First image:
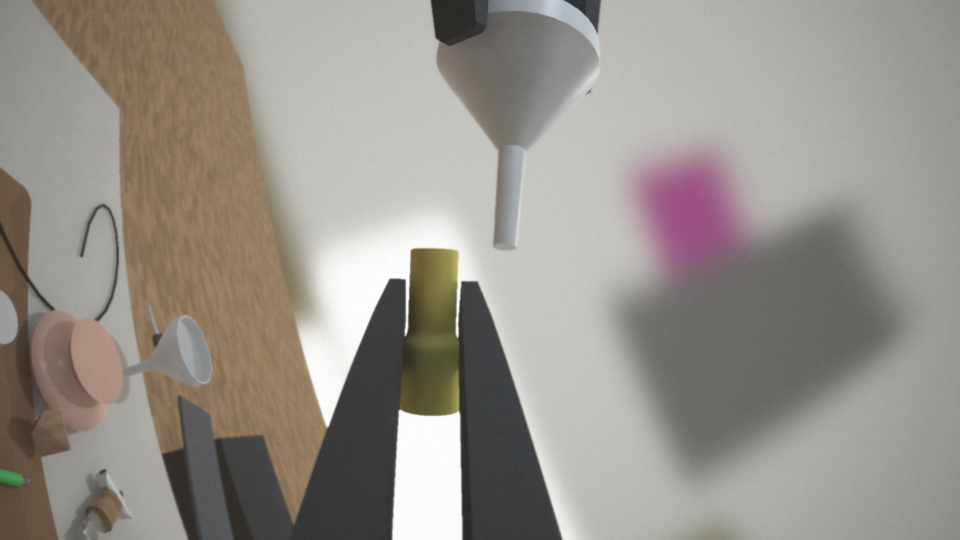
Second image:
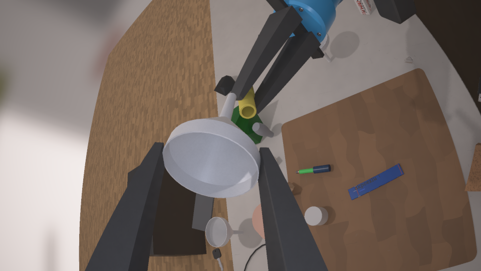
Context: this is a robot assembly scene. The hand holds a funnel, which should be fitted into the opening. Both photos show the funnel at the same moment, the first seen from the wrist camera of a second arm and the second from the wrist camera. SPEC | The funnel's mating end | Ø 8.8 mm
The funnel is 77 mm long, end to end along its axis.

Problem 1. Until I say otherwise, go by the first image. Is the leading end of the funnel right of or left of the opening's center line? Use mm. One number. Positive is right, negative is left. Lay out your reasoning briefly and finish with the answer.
Tip at [504, 247], opening at [434, 249]
Gap along the axis ≈ 1.6 mm
Pushed straight in, it lands at [504, 252]
Its miss has a component of 69.9 px right
Scale that way ≈ 3.38 px/mm
Offset = 69.9 / 3.38 = 20.7 mm
Answer: 20.7
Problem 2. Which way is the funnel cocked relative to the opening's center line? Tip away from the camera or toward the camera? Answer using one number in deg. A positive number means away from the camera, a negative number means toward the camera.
-12
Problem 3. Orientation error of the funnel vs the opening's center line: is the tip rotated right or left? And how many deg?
Left, 4°
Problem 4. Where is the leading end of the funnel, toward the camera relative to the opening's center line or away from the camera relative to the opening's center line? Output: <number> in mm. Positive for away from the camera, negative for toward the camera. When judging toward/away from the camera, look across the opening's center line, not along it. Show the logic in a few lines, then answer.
The first image: tip at [504, 247], opening at [434, 249]
The second image: tip at [232, 96], opening at [248, 111]
Let g be the gap along the axis, d the offset away from the first image's camera, and s the offset to the right in the first image
s ≈ 20.7 mm
In the first image it looks 1.6 mm out along the axis: 1.0 g - 0.08 d + 0.01 s = 1.6
In the second image it looks -10.6 mm across the axis (right is positive): -0.88 d - 0.48 s = -10.6
Solving: g = 1.5 mm, d = 0.8 mm
Answer: 0.8
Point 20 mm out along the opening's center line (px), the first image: [437, 183]
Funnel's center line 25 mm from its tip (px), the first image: [510, 171]
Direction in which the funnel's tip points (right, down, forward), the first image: [-0.09, 0.96, -0.27]
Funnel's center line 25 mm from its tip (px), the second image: [226, 115]
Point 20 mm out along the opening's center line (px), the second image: [250, 125]
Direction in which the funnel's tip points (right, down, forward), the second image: [0.16, -0.65, 0.74]
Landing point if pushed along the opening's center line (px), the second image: [232, 95]
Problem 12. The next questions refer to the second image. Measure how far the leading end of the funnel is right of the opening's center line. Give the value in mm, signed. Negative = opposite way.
-11.5
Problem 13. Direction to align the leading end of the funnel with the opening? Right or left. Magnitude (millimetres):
Right, 11.5 mm
